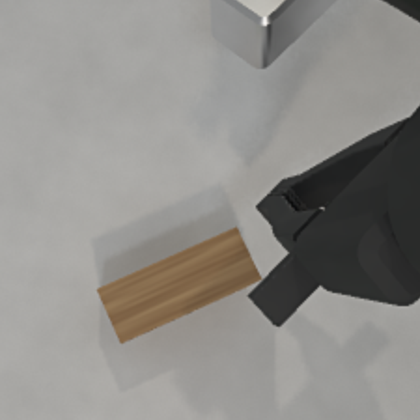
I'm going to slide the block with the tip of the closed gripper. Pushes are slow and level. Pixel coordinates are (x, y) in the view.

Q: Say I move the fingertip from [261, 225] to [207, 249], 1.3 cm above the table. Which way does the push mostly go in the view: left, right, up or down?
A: left

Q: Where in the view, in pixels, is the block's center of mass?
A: [176, 288]

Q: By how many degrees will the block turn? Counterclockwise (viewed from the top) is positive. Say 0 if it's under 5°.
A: 7
